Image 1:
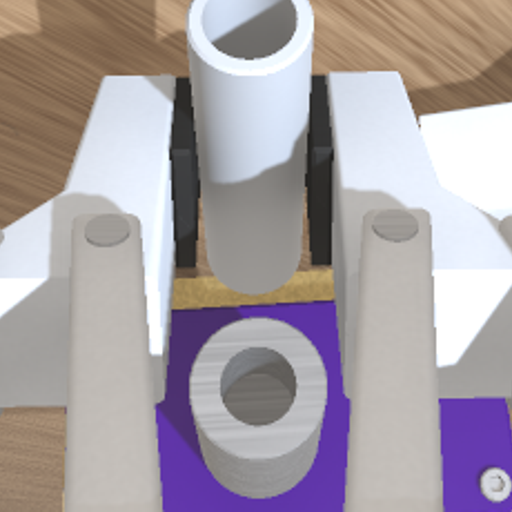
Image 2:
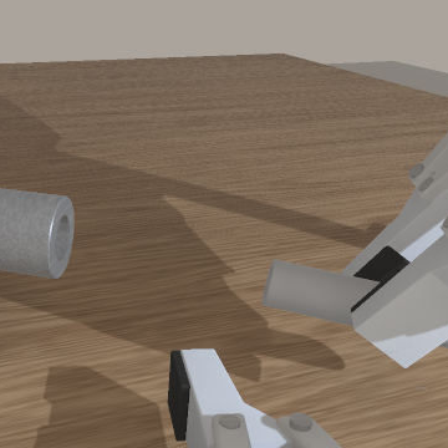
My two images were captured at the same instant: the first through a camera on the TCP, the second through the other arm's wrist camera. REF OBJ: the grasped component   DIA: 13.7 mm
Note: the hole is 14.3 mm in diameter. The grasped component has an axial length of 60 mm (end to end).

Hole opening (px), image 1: (258, 385)
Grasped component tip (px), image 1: (254, 249)
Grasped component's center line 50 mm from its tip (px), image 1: (250, 67)
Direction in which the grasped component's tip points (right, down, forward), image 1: [0.00, 0.59, 0.80]
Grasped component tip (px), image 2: (268, 282)
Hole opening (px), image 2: (62, 238)
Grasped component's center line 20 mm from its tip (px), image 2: (339, 298)
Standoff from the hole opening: 63 mm
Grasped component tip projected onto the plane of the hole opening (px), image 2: (62, 252)
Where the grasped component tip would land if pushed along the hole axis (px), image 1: (256, 357)
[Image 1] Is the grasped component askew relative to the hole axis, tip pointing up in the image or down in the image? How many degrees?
Down, 5°
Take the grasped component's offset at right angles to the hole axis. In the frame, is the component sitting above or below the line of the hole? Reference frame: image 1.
Above
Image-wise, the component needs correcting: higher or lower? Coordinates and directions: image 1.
Lower
